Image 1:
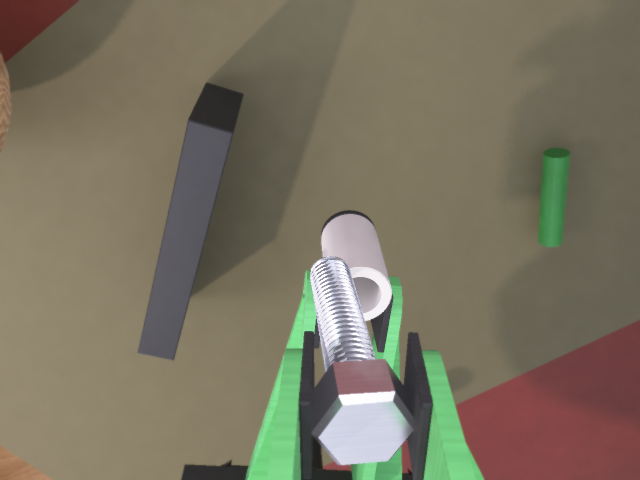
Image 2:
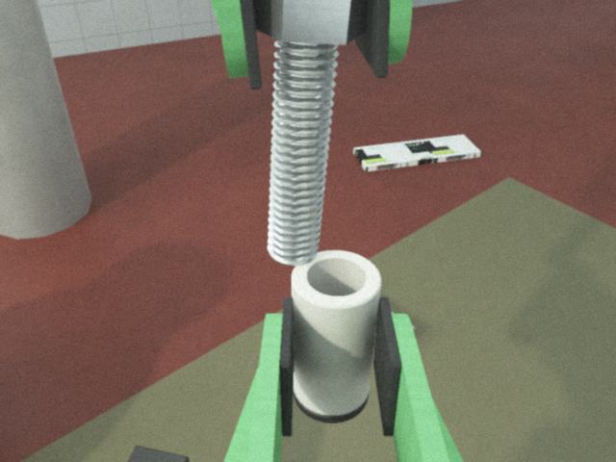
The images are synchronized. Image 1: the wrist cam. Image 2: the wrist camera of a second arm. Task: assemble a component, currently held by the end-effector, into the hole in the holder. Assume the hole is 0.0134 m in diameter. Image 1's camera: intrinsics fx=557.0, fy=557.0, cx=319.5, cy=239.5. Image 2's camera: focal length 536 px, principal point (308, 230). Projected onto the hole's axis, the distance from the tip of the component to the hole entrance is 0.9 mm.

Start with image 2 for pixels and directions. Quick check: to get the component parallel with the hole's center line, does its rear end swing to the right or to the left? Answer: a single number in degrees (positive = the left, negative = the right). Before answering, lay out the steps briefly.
Leading end at (293, 251)
50 mm back along its center line: (308, 28)
If it were straight, that would be at (290, 29)
The difference has a component of 17.3 px to the right
At about 5.55 px/mm, that's 17.3 / 5.55 = 3.1 mm
Its rear end leans asin(3.1 / 50) = 4° that way, so its leading end points to the left
So: 4
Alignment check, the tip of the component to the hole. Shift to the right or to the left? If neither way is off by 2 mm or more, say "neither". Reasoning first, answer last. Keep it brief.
Leading end at (293, 251), hole at (336, 276)
Gap along the axis ≈ 0.9 mm
Pushed straight in, it lands at (293, 254)
Its miss has a component of 43.7 px to the left
Scale that way ≈ 4.39 px/mm
Offset = 43.7 / 4.39 = 10.0 mm
So: right
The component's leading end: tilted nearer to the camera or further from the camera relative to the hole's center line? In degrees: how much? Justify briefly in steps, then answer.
Leading end at (293, 251)
50 mm back along its center line: (308, 28)
If it were straight, that would be at (290, 29)
The difference has a component of 1.1 px further from the camera
At about 1.48 px/mm, that's 1.1 / 1.48 = 0.7 mm
Its rear end leans asin(0.7 / 50) = 1° that way, so its leading end points nearer to the camera
So: nearer, 1°
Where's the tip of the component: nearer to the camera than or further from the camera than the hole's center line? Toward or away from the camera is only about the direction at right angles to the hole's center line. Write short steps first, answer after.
Image 2: leading end at (293, 251), hole at (336, 276)
Image 1: leading end at (329, 272), hole at (359, 295)
Let g be the gap along the axis, d the offset away from image 2's camera, and s the offset to the right in image 2
s ≈ -10.0 mm
In image 2 it looks 5.3 mm out along the axis: 0.77 g + 0.64 d + 0.03 s = 5.3
In image 1 it looks -8.0 mm out along the axis: 0.57 g - 0.79 d + 0.25 s = -8.0
Solving: g = 0.9 mm, d = 7.6 mm
So: further
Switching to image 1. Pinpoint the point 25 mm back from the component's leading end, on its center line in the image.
(341, 324)
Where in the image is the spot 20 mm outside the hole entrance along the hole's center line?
(366, 337)
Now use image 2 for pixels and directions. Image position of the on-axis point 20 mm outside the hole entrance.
(340, 199)
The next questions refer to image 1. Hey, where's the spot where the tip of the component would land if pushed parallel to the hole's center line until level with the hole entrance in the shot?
(329, 271)
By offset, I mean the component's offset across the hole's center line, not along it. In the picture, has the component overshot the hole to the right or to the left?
It has overshot to the left.
